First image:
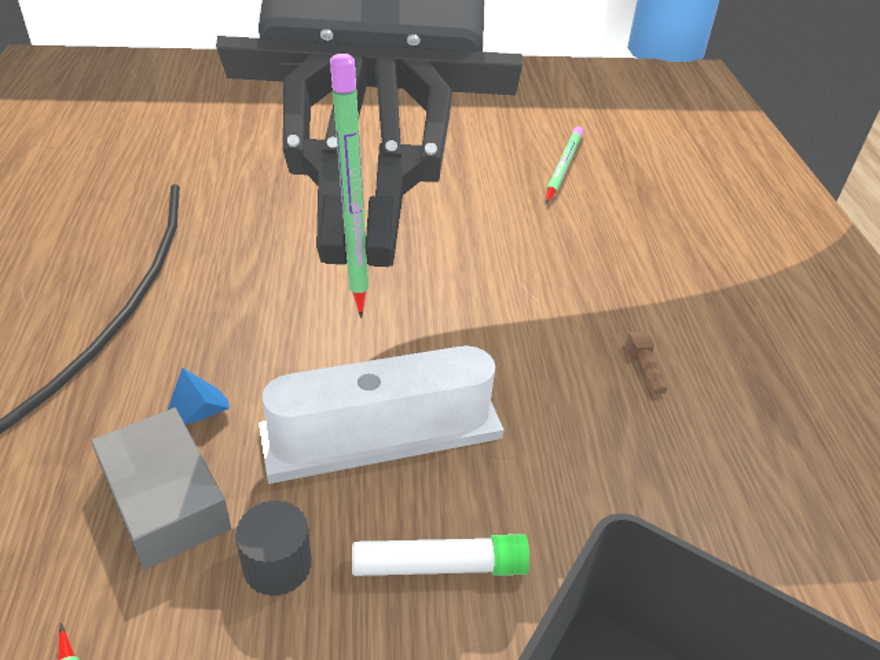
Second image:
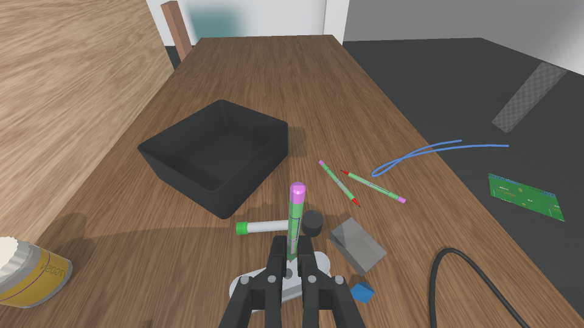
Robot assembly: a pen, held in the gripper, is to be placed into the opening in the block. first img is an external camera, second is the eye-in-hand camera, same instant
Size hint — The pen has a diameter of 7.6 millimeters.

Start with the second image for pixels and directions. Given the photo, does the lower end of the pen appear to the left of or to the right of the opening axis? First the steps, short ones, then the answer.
Leading end at (290, 262), opening at (287, 273)
Gap along the axis ≈ 36.2 mm
Pushed straight in, it lands at (290, 274)
Its miss has a component of 2.9 px right
Scale that way ≈ 0.99 px/mm
Offset = 2.9 / 0.99 = 2.9 mm
Answer: Right
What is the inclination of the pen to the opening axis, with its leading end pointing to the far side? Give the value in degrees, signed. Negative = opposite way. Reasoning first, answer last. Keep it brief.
Leading end at (290, 262)
50 mm back along its center line: (292, 237)
If it were straight, that would be at (289, 237)
The difference has a component of 0.3 px to the near side
At about 1.4 px/mm, that's 0.3 / 1.4 = 0.2 mm
Its rear end leans asin(0.2 / 50) = 0° that way
Answer: 0
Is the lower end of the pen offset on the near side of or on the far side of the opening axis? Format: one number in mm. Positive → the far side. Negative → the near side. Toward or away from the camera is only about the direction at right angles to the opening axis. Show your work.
The second image: leading end at (290, 262), opening at (287, 273)
The first image: leading end at (361, 317), opening at (369, 382)
Let g be the gap along the axis, d the offset away from the second image's camera, and s the offset to the right in the second image
s ≈ 2.9 mm
In the second image it looks 8.5 mm out along the axis: 0.27 g + 0.96 d - 0.02 s = 8.5
In the first image it looks 26.0 mm out along the axis: 0.69 g - 0.72 d + 0.03 s = 26.0
Solving: g = 36.2 mm, d = -1.3 mm
Answer: -1.3
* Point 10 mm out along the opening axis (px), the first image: (368, 365)
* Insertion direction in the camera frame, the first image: [-0.05, 0.74, 0.67]
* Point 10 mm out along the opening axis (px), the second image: (287, 270)
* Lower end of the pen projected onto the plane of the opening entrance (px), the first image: (362, 379)
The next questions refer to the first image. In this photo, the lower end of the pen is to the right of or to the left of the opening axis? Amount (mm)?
Left, 2.8 mm
